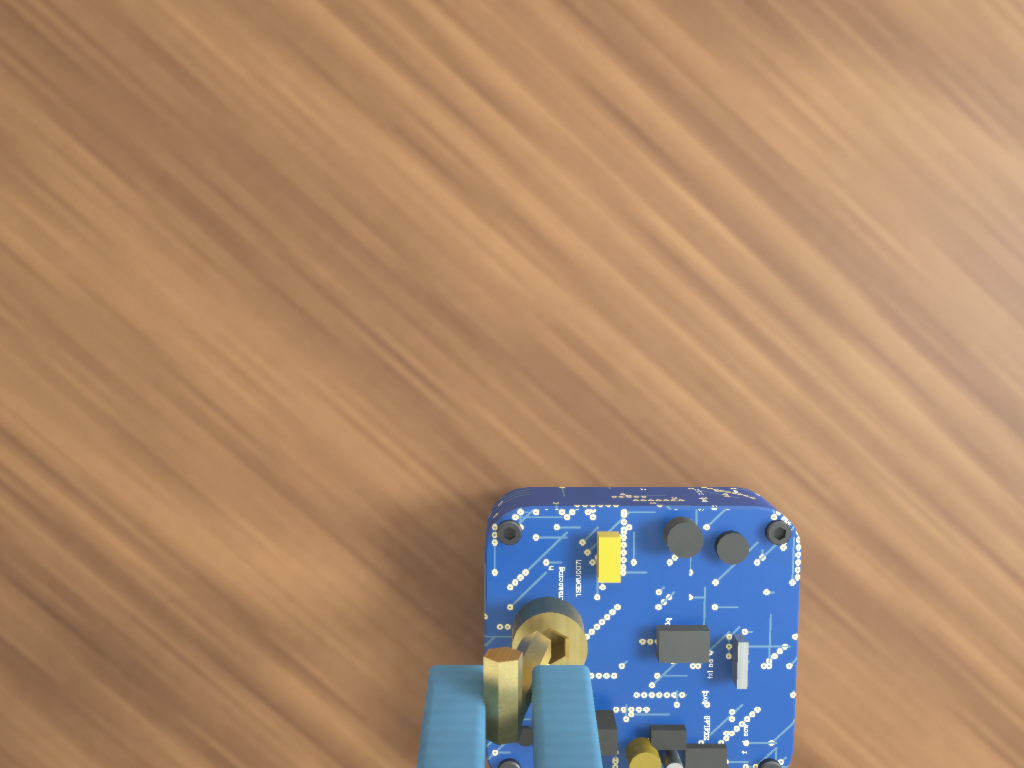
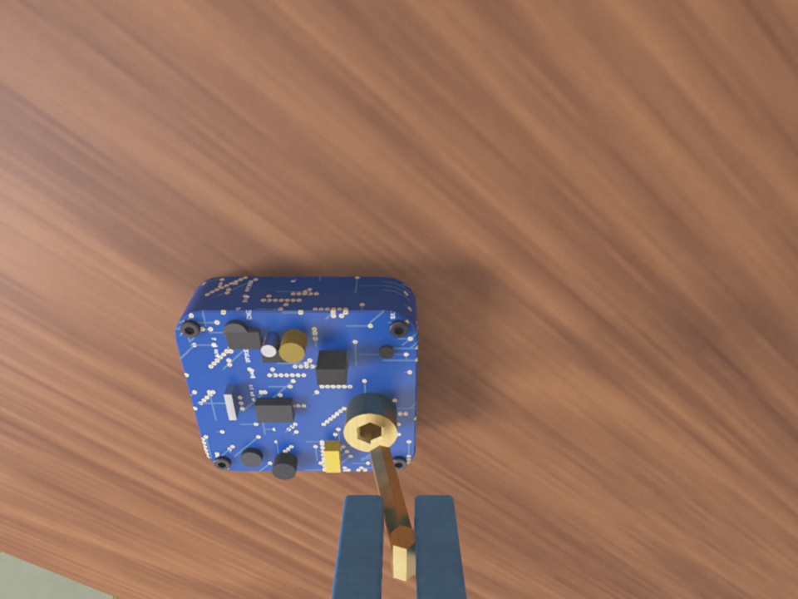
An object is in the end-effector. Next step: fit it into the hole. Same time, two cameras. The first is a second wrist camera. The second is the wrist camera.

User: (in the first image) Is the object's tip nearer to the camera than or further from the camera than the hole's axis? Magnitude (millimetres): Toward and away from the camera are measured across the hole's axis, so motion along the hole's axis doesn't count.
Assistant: nearer, 2.9 mm

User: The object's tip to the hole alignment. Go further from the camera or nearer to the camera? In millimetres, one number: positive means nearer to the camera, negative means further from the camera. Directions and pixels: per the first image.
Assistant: -2.9

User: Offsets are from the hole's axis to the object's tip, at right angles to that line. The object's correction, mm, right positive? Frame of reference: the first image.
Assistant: 2.6 mm

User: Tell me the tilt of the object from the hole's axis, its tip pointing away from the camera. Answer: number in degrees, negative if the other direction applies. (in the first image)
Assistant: +3

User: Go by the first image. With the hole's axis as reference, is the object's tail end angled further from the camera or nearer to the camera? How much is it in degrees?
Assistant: nearer, 3°

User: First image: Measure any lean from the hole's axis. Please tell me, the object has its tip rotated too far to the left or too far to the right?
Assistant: Too far to the right.

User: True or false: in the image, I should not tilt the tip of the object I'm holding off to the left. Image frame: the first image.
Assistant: False

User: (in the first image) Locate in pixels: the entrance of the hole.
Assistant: [549, 648]

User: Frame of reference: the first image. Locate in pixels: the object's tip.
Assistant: [537, 646]

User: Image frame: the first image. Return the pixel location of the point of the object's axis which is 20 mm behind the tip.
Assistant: [516, 688]

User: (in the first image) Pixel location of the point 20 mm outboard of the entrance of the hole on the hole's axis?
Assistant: [554, 693]

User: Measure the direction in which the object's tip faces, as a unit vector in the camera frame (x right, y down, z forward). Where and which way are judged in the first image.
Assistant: [0.22, -0.08, 0.97]

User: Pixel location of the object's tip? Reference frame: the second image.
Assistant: [379, 451]

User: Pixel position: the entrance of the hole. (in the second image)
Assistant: [370, 433]

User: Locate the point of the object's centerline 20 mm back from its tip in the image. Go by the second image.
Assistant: [394, 509]

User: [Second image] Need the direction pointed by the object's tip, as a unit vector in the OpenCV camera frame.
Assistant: [-0.22, -0.55, 0.80]

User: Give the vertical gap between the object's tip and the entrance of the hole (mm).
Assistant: 4.8 mm

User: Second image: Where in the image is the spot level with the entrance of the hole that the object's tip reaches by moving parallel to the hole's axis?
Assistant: [380, 439]

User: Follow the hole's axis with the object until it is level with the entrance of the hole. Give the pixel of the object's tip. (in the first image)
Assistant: [536, 636]

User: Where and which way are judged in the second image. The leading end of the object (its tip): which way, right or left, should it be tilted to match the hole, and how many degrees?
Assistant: Right, 13°

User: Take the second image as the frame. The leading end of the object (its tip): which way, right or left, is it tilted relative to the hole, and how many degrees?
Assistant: Left, 13°

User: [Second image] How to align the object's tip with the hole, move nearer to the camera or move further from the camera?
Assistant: nearer
